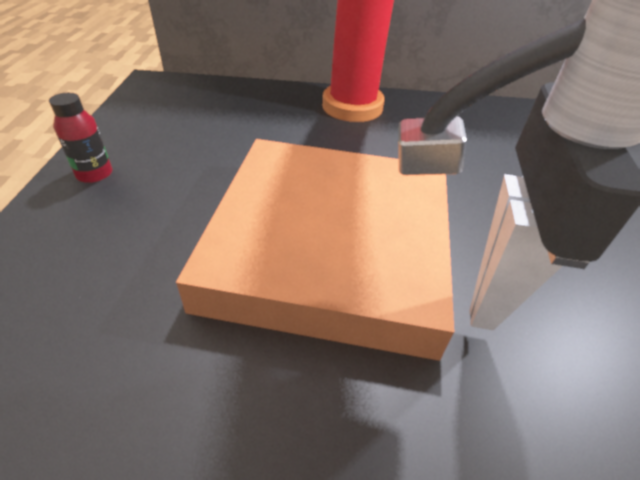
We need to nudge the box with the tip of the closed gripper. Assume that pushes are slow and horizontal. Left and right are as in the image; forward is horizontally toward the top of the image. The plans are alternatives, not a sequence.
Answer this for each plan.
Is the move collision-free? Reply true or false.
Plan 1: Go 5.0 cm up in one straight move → true
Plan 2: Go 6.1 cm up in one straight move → true
